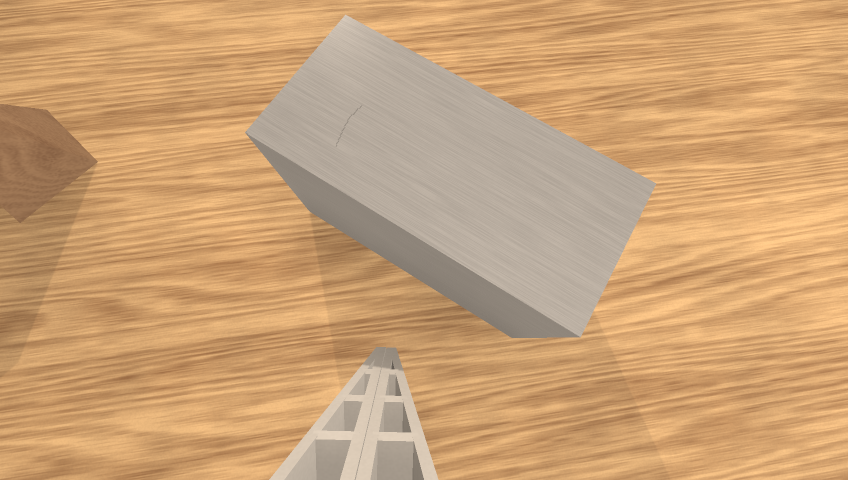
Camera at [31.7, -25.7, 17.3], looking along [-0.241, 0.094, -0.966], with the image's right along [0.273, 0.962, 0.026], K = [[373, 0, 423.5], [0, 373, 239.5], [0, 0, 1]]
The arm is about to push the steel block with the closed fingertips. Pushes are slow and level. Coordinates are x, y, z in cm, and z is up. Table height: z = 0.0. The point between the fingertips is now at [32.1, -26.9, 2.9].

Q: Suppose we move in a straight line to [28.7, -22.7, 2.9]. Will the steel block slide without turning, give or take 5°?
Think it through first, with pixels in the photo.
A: The push goes from [386, 357] to [467, 243].
In the photo, it goes mostly up.
The center of mass is at [441, 200]. Projected to the push's height, it's at [440, 207].
The push's line passes right of the center of mass.
Pushing up, right of the center of mass, turns it counterclockwise.
Answer: No
